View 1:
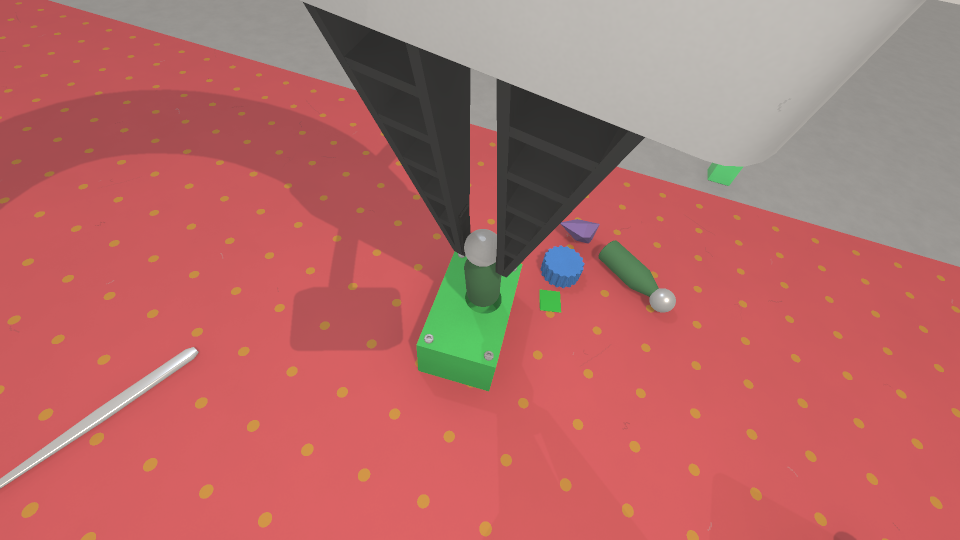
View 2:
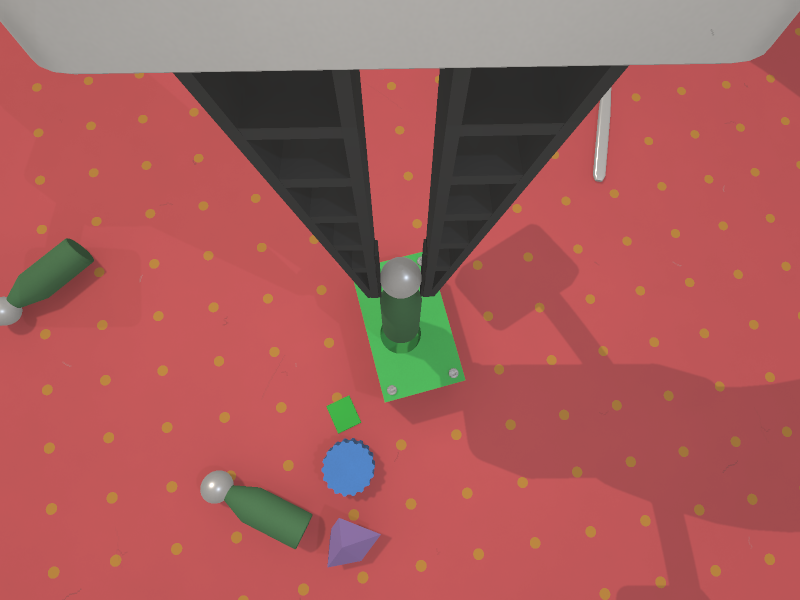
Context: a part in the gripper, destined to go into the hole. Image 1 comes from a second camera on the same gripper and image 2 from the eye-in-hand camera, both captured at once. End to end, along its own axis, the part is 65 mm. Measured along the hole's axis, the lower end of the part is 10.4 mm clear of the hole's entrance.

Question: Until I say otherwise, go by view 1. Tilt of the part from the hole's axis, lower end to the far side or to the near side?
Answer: far side
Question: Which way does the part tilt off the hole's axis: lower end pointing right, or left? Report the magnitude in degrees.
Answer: 3.4 degrees right
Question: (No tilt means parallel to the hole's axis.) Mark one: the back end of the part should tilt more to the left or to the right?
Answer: right
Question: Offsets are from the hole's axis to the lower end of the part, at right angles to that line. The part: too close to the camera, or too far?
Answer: Too close
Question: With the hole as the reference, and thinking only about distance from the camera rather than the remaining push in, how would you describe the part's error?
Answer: Closer to the camera than the target
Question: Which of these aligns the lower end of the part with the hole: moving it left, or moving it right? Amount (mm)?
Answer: 0.8 mm right
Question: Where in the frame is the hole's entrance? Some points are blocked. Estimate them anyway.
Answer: [483, 297]
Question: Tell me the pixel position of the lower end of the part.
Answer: [483, 291]
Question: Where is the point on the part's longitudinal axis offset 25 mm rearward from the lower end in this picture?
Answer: [483, 274]
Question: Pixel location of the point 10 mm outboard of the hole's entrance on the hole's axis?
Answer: [485, 288]
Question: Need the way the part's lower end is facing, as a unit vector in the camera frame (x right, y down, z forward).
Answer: [0.00, 0.42, 0.91]
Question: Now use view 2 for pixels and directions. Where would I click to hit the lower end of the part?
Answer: [400, 326]
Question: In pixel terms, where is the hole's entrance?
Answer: [400, 333]
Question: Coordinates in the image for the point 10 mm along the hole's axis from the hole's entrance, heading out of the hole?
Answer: [401, 331]
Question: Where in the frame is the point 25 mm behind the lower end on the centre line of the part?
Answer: [400, 307]
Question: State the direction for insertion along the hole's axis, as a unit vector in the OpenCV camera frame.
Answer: [-0.03, 0.18, 0.98]
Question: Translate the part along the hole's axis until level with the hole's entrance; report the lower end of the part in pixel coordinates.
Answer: [400, 328]
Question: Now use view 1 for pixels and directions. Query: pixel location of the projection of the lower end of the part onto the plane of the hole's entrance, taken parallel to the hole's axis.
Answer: [481, 301]
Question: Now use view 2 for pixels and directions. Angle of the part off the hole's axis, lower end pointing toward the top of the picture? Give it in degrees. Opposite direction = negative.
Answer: -14.4
